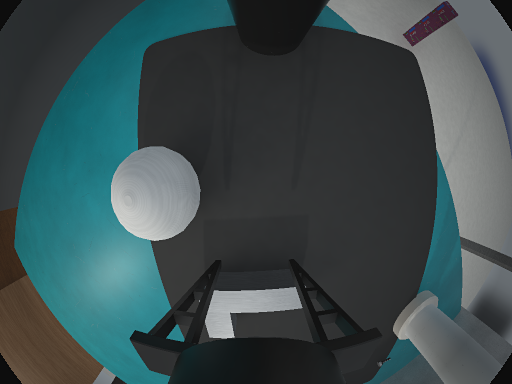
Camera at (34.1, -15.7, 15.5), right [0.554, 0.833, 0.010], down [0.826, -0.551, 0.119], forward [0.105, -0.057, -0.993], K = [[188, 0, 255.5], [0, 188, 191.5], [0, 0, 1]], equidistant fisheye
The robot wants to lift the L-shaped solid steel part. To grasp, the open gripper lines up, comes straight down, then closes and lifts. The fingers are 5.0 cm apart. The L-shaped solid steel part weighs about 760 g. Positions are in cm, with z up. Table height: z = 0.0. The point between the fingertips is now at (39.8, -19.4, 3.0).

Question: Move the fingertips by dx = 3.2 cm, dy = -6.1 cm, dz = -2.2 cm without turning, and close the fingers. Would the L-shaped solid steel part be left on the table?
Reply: No.

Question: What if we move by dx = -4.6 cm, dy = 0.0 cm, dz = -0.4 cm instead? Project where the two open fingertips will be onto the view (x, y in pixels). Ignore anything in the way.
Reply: (185, 211) and (253, 211)

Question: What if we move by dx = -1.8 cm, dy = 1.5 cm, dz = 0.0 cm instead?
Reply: (223, 234) and (293, 233)
